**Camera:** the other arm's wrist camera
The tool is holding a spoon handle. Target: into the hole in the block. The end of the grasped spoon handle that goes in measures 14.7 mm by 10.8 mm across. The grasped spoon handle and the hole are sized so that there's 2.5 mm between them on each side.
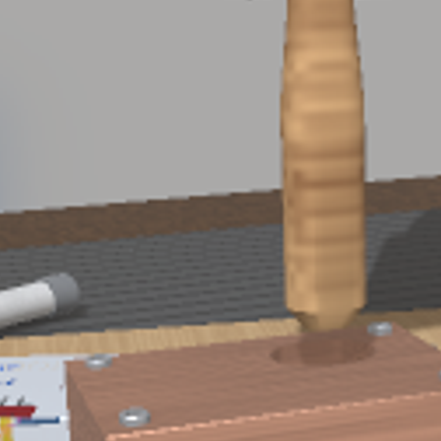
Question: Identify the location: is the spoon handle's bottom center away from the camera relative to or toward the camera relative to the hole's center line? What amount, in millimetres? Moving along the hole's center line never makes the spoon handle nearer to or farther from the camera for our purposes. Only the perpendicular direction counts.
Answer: Unclear from this view: somewhere between 3 mm toward and 7 mm away. A closer look or another angle would help.
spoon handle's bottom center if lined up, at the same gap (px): (322, 322)
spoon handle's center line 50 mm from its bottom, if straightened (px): (321, 40)
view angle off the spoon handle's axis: 75°
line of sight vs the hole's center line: 73°
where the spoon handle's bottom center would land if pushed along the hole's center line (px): (327, 355)
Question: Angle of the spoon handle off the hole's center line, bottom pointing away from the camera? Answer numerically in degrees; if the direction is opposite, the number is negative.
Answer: 0
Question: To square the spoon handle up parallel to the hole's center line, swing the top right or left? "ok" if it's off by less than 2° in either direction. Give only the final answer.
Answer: ok
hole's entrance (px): (323, 352)
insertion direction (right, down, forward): [0.02, 0.96, 0.27]
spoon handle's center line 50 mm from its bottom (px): (321, 40)
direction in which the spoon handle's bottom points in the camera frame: [0.02, 0.96, 0.27]
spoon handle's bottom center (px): (326, 325)
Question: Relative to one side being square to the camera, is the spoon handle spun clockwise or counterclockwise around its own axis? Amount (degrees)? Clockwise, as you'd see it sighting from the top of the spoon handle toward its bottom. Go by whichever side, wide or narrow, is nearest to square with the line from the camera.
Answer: counterclockwise, 20°
